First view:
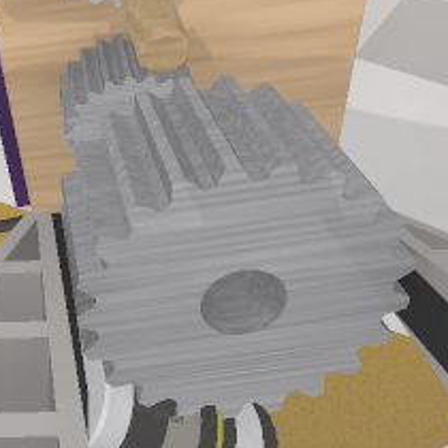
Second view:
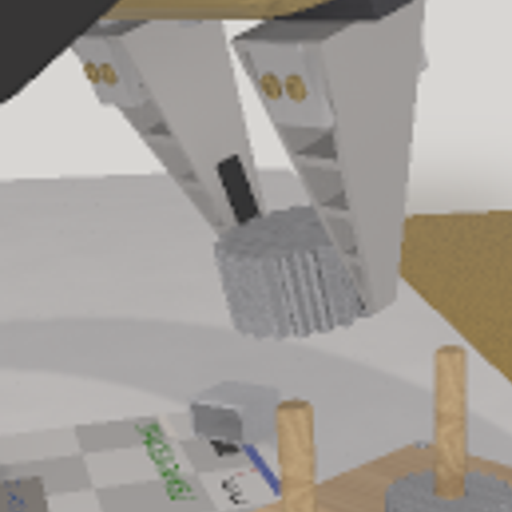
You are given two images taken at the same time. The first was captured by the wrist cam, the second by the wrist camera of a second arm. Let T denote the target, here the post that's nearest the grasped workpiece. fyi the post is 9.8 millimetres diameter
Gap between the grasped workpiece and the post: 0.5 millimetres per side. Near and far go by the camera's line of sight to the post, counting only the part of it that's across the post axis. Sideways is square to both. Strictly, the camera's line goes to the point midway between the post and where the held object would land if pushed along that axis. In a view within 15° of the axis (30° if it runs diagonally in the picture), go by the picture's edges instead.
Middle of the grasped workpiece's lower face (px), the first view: (195, 195)
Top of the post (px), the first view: (165, 54)
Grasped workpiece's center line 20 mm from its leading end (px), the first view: (242, 301)
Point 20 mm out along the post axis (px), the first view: (193, 136)
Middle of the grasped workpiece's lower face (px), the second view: (313, 305)
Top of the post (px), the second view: (293, 404)
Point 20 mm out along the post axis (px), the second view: (289, 329)
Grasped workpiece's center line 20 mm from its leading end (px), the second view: (295, 229)
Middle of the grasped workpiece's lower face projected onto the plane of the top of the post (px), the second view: (317, 397)
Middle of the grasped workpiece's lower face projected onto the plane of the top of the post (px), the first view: (161, 88)
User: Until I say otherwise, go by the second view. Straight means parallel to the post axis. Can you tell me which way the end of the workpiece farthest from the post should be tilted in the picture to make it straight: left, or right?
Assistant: Right
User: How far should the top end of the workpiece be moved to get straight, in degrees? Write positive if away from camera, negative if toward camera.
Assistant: +6°
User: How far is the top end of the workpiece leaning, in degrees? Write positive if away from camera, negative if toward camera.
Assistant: -6°
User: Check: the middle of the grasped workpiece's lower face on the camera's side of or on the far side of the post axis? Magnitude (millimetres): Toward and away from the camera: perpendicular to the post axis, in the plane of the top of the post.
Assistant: Far side, 5 mm
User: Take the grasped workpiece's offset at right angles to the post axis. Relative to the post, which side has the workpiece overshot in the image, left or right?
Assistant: Right
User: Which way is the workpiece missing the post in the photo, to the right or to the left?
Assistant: It's missing it to the right.
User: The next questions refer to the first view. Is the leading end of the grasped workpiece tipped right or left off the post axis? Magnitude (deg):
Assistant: Left, 5°
